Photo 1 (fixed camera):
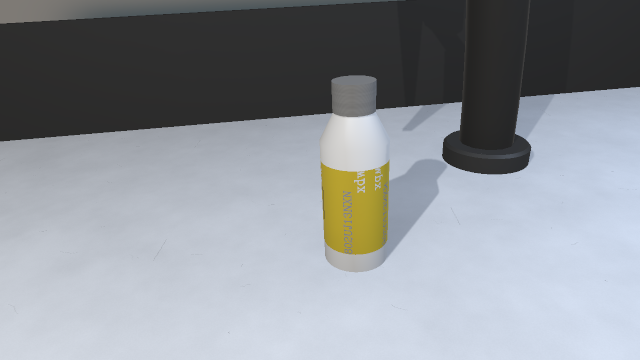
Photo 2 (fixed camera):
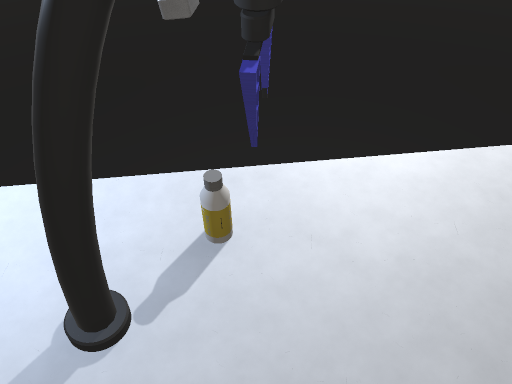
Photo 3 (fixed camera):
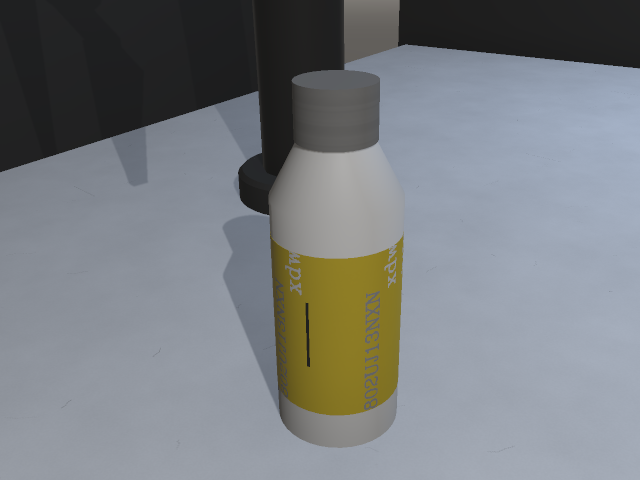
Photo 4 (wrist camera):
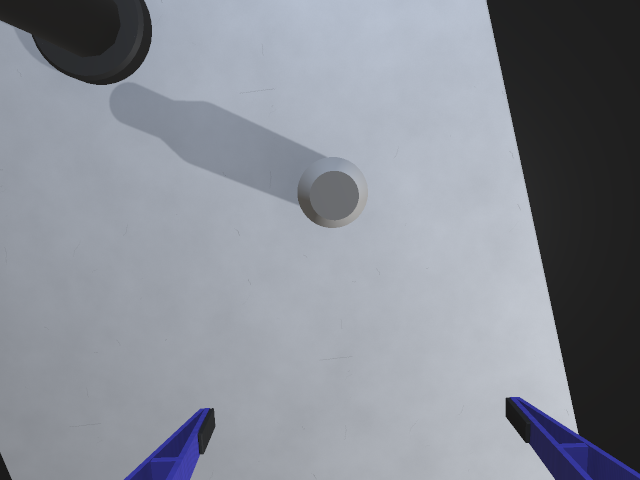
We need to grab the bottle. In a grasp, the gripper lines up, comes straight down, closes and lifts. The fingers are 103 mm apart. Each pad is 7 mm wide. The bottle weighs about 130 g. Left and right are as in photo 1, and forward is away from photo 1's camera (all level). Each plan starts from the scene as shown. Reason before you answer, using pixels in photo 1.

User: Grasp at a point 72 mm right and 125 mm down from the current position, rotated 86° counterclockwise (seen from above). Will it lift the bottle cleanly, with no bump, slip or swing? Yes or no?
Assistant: Open fingertips: (277, 112) and (436, 112)
Their height above the table: 108 mm
Way in: clear.
The fingers overlap it by 21 mm from their tips.
Width at the pads: 27 mm
Once gripped, the pads press on it head-on.
Weight: about 130 g
Center of mass: (355, 186), 3 mm horizontally from the middle of where it's gripped
The pads can hold that.
Answer: Yes

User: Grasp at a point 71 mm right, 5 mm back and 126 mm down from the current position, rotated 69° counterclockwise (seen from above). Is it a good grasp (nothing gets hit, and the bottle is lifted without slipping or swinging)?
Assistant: Open fingertips: (283, 108) and (433, 122)
Their height above the table: 108 mm
Way in: clear.
The fingers overlap it by 22 mm from their tips.
Width at the pads: 27 mm
Once gripped, the pads press on it head-on.
Weight: about 130 g
Center of mass: (355, 186), 2 mm horizontally from the middle of where it's gripped
The pads can hold that.
Answer: Yes

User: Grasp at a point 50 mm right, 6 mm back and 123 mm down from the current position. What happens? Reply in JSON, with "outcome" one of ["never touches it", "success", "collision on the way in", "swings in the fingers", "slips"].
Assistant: Open fingertips: (311, 139) and (327, 92)
Their height above the table: 111 mm
Way in: clear.
Between the pads: nothing. They close 3 mm to the side of it.
Answer: {"outcome": "never touches it"}

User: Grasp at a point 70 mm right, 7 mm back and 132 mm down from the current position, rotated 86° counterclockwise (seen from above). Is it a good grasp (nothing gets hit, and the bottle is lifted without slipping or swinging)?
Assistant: Open fingertips: (274, 124) and (434, 125)
Their height above the table: 102 mm
Way in: clear.
The fingers overlap it by 28 mm from their tips.
Width at the pads: 33 mm
Once gripped, the pads press on it about 30° from head-on.
Weight: about 130 g
Center of mass: (355, 186), 4 mm horizontally from the middle of where it's gripped
The pads can hold that.
Answer: Yes.

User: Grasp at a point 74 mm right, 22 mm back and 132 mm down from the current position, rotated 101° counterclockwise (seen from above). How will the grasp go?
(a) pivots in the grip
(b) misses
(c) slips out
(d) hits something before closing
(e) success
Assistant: Open fingertips: (275, 139) and (441, 126)
Their height above the table: 101 mm
Way in: clear.
The fingers overlap it by 5 mm from their tips.
They meet a corner or a slope.
That's too steep for friction to hold.
Answer: c

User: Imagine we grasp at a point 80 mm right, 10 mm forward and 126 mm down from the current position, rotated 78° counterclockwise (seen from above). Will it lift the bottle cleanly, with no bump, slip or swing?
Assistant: Open fingertips: (292, 105) and (443, 112)
Their height above the table: 107 mm
Way in: clear.
The fingers overlap it by 22 mm from their tips.
They meet a corner or a slope.
That's too steep for friction to hold.
Answer: No
